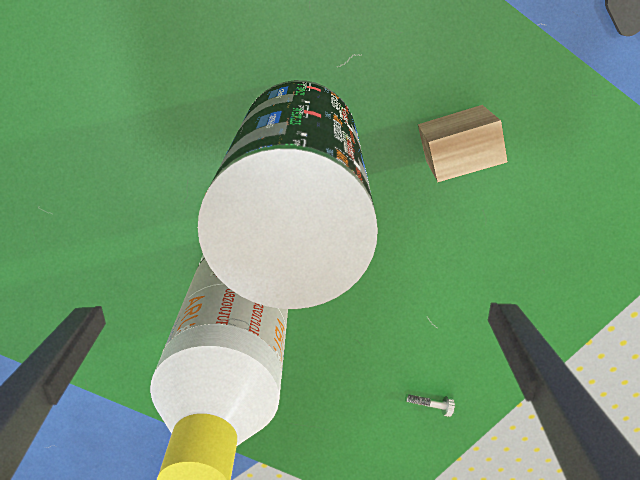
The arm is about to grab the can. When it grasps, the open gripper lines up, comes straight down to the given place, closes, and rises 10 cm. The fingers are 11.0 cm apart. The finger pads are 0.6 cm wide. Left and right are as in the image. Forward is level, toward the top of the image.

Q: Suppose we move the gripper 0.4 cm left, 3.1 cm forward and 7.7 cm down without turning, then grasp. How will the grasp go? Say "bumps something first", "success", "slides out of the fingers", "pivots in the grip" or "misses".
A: slides out of the fingers

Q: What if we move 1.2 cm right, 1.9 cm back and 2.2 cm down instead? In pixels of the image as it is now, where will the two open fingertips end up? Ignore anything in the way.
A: (174, 321) and (497, 318)

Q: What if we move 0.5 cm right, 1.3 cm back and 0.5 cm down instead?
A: (134, 337) and (492, 334)
